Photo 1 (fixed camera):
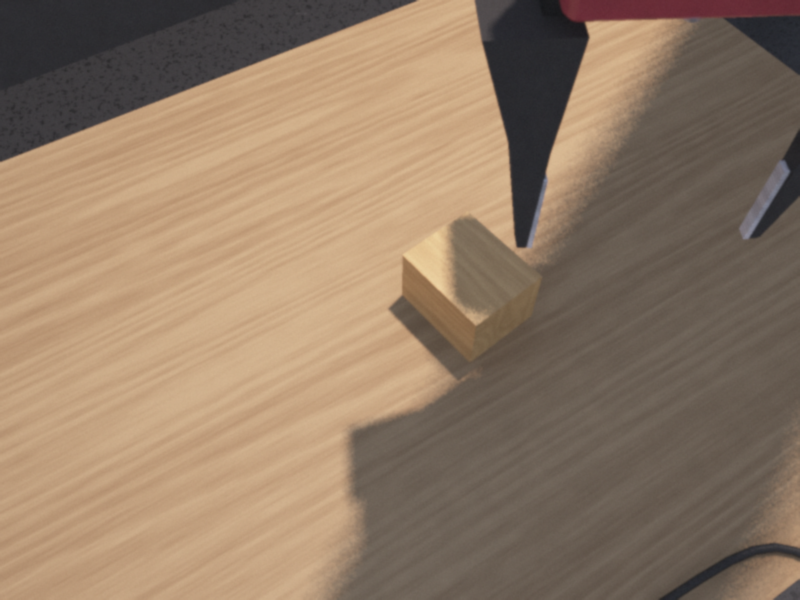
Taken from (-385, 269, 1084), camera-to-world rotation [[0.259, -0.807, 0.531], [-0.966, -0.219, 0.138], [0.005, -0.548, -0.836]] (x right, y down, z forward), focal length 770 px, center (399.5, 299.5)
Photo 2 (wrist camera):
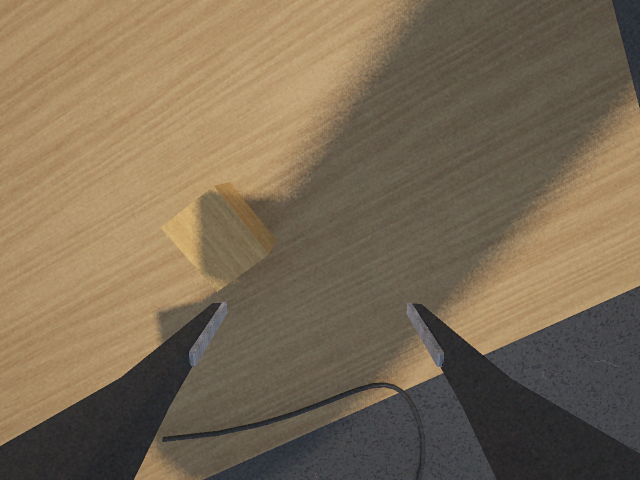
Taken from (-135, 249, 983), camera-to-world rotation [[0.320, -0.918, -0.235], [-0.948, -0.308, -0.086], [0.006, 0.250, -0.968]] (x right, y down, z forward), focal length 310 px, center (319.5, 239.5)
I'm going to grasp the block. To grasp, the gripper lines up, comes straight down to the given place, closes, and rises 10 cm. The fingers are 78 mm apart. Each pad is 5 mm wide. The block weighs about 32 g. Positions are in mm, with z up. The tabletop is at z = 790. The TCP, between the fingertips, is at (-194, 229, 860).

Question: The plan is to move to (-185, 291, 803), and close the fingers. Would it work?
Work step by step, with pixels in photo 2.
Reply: Open fingertips: (156, 219) and (288, 220)
Their height above the table: 13 mm
Way in: clear.
The fingers overlap it by 18 mm from their tips.
Width at the pads: 46 mm
Once gripped, the pads press on it about 15° from head-on.
Weight: about 32 g
Center of mass: (223, 234), 10 mm horizontally from the middle of where it's gripped
The pads can hold that.
Answer: Yes

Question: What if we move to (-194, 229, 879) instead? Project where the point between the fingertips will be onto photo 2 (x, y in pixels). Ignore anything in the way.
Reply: (317, 331)

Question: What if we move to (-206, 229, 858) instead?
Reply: (308, 328)

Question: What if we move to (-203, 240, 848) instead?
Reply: (290, 305)

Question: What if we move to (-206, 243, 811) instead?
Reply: (289, 279)
